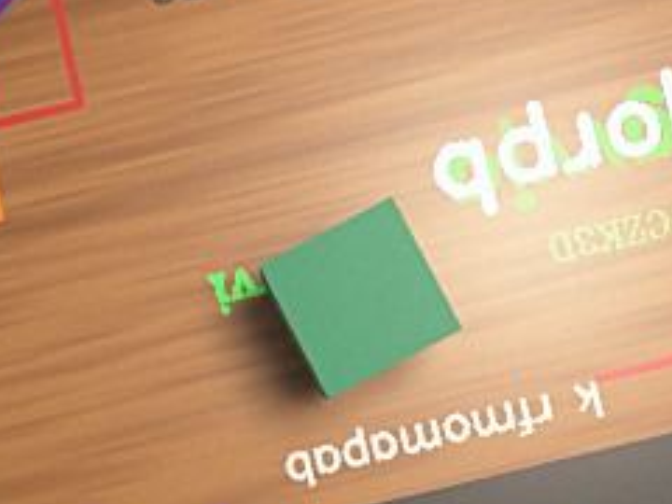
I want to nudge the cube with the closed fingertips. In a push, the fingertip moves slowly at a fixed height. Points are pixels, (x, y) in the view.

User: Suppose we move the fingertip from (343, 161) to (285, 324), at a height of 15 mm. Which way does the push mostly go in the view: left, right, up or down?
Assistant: down

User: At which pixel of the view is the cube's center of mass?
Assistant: (355, 302)

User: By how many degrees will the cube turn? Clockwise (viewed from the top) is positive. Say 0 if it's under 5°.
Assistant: -27
